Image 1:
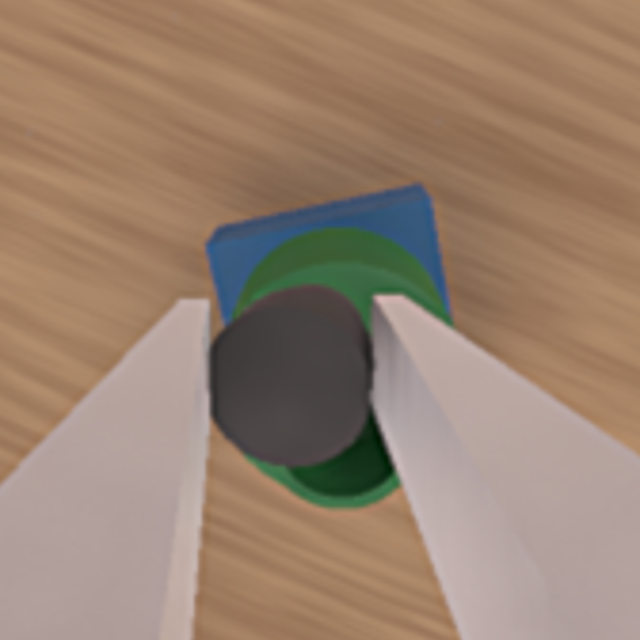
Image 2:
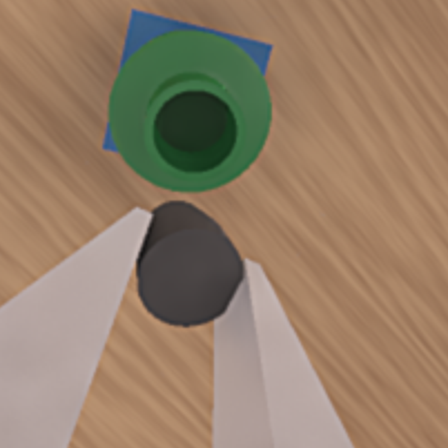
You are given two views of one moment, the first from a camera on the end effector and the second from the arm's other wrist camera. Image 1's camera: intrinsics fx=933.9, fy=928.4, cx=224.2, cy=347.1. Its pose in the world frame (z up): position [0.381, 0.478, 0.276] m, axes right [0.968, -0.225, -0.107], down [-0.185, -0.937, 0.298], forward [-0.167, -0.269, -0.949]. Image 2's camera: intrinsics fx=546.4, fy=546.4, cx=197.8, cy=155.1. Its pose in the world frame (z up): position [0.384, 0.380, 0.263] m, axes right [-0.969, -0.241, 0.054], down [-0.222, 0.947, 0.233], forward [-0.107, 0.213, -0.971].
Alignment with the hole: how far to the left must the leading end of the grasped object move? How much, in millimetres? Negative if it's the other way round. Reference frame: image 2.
-8.7
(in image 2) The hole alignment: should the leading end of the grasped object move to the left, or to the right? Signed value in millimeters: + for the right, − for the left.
8.7
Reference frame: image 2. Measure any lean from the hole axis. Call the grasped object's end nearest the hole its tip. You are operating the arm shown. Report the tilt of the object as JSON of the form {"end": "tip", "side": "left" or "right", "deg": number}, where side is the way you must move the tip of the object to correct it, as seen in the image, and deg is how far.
{"end": "tip", "side": "right", "deg": 7}
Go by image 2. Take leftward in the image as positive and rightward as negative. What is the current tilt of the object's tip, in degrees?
7°
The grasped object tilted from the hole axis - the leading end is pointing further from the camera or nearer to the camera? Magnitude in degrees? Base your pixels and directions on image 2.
4 degrees nearer
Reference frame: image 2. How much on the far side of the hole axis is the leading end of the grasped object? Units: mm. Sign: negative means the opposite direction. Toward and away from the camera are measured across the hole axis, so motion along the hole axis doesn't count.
24.5
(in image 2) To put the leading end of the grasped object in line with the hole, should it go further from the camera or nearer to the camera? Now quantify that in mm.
24.5 mm nearer
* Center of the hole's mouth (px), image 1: (341, 440)
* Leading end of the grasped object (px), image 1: (312, 334)
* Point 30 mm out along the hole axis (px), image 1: (343, 512)
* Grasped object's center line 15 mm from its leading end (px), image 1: (298, 362)
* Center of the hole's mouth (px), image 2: (195, 132)
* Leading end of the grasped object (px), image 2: (175, 230)
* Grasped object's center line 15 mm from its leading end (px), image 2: (183, 255)
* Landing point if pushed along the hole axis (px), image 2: (174, 214)
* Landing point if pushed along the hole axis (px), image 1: (314, 314)
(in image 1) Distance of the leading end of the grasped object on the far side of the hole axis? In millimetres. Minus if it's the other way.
-25.4
